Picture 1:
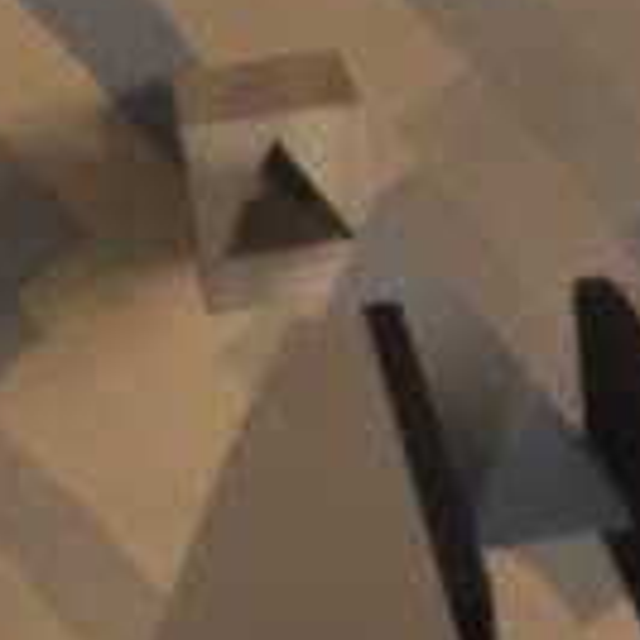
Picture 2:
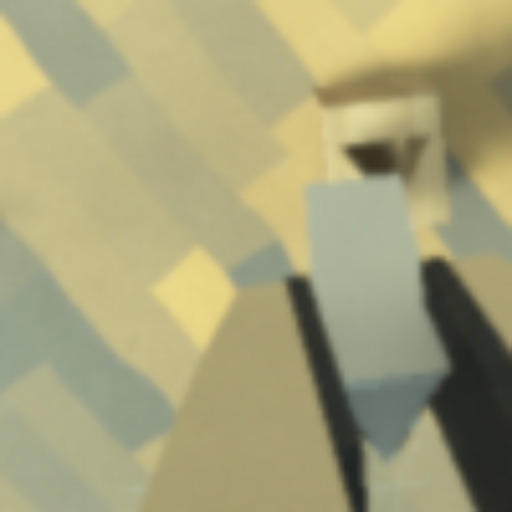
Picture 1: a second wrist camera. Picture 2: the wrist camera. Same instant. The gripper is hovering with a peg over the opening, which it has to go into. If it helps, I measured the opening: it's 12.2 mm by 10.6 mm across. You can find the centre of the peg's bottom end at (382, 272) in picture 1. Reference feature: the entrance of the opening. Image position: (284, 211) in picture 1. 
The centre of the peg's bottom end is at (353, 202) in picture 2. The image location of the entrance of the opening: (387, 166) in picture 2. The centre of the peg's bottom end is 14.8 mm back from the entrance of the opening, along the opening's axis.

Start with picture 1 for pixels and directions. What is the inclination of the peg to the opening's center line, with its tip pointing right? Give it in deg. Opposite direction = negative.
-5
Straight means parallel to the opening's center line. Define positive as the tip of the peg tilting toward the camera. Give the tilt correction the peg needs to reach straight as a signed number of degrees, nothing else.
8
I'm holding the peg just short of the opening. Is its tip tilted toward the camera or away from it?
Away from the camera.
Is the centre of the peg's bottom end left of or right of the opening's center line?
right
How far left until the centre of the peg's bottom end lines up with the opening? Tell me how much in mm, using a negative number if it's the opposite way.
5.8
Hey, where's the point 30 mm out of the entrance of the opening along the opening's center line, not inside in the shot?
(334, 376)
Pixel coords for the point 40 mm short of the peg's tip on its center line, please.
(524, 460)
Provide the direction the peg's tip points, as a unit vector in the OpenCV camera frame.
[-0.13, -0.08, 0.99]
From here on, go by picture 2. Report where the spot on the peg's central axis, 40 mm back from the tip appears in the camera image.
(382, 385)
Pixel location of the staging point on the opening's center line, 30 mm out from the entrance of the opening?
(423, 231)
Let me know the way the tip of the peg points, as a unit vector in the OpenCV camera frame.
[0.04, -0.27, 0.96]
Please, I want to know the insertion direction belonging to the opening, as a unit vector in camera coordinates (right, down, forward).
[0.01, -0.12, 0.99]
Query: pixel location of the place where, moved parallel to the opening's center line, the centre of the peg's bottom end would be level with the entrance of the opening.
(342, 172)
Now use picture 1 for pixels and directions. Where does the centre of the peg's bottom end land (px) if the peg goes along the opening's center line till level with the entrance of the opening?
(352, 200)
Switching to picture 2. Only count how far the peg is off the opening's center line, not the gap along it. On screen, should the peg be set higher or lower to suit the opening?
higher
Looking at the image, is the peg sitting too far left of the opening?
Yes
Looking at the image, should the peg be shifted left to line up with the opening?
No
